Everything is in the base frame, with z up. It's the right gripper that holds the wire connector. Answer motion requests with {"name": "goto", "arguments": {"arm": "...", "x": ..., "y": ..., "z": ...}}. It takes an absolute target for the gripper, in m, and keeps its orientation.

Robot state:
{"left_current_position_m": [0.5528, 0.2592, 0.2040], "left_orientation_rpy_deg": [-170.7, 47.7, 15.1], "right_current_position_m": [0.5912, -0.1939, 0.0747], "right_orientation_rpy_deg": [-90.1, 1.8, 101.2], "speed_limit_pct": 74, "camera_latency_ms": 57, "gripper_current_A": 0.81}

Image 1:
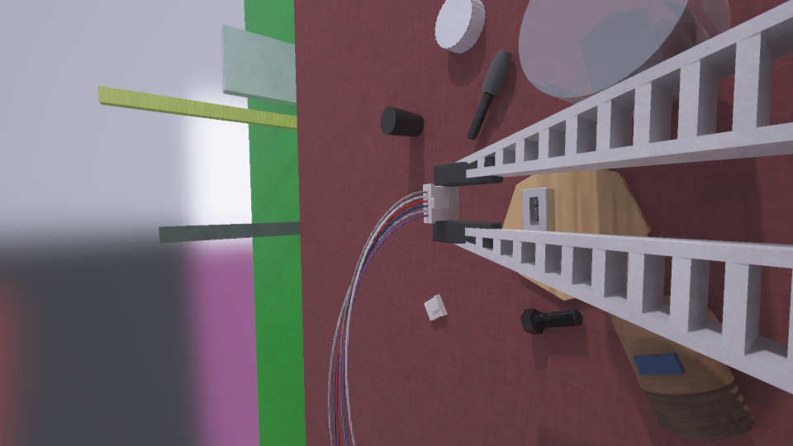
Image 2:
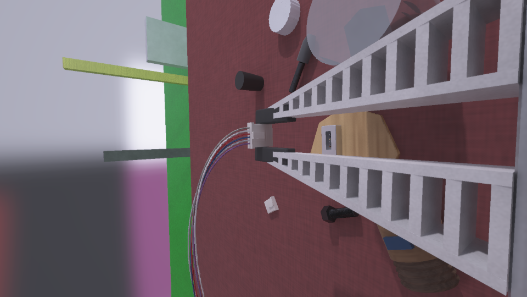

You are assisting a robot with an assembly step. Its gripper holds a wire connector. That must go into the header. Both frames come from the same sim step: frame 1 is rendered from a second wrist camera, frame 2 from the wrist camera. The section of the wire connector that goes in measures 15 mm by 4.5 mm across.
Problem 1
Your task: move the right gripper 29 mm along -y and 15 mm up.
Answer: {"name": "goto", "arguments": {"arm": "right", "x": 0.5912, "y": -0.2229, "z": 0.0897}}

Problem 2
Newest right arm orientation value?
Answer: [-90.1, 1.8, 101.2]
